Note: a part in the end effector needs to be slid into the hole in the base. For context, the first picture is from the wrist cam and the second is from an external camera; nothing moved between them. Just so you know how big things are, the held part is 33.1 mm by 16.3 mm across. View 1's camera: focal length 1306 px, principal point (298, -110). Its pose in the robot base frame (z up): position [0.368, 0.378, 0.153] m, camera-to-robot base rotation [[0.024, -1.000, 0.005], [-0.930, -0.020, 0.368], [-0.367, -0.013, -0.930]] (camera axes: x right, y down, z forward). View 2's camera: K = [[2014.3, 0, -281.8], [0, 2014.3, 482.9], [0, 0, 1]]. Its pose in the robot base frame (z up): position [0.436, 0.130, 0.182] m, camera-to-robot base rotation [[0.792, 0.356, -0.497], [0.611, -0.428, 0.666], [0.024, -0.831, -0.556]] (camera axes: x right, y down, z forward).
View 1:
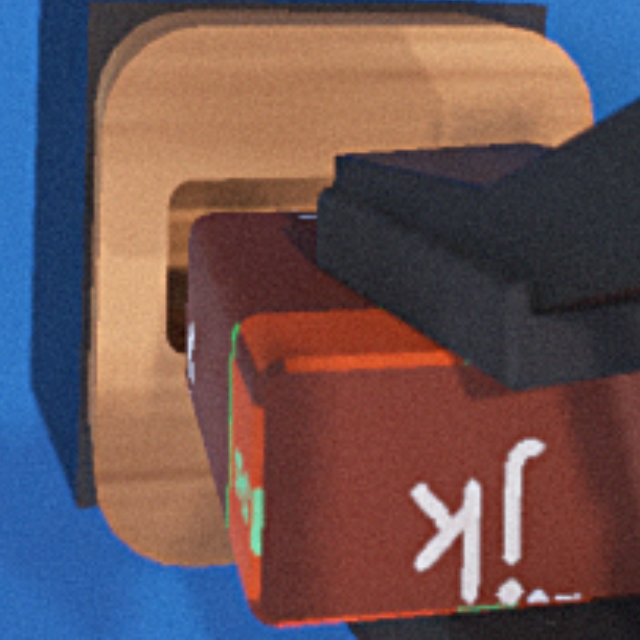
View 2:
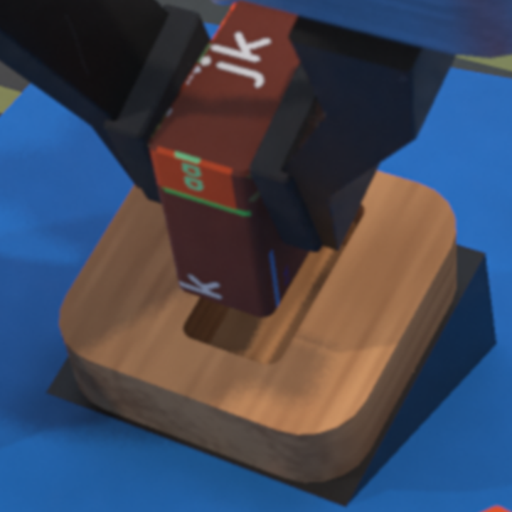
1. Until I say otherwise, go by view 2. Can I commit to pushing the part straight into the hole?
Yes. It's lined up and straight, so guide it straight in.
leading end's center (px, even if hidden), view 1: (368, 297)
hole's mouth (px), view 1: (337, 262)
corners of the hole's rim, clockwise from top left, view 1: (169, 179), (500, 173), (497, 341), (164, 356)
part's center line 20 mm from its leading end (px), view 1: (432, 378)
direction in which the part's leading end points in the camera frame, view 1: [-0.19, 0.00, 0.98]
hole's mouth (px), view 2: (273, 269)
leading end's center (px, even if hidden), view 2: (270, 225)
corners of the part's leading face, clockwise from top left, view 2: (271, 136), (359, 161), (268, 318), (180, 288)
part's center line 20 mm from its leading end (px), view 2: (259, 148)
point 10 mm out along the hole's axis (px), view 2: (268, 234)
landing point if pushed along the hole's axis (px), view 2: (276, 270)
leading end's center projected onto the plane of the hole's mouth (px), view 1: (337, 258)
